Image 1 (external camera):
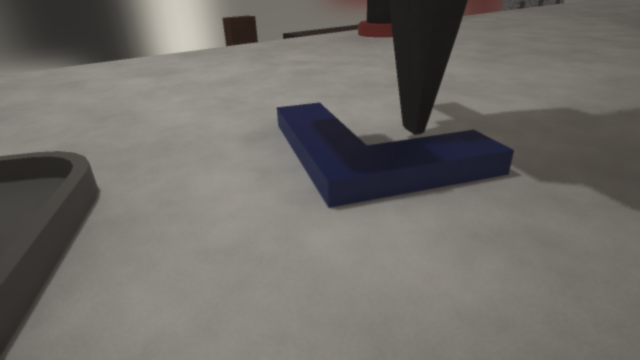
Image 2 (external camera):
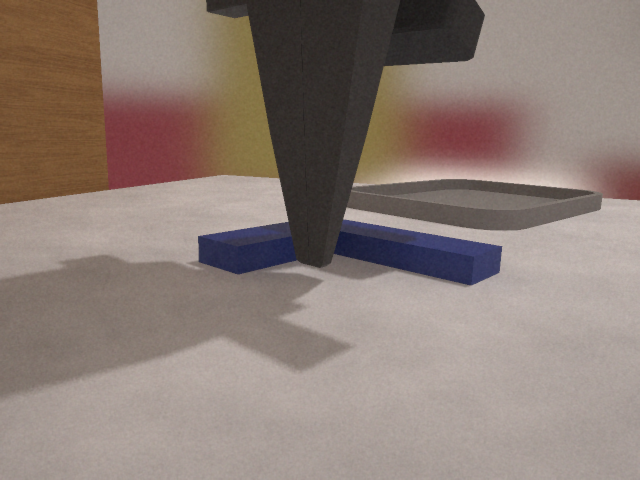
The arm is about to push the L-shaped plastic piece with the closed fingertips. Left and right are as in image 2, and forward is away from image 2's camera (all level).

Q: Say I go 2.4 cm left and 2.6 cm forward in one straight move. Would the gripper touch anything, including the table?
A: Yes
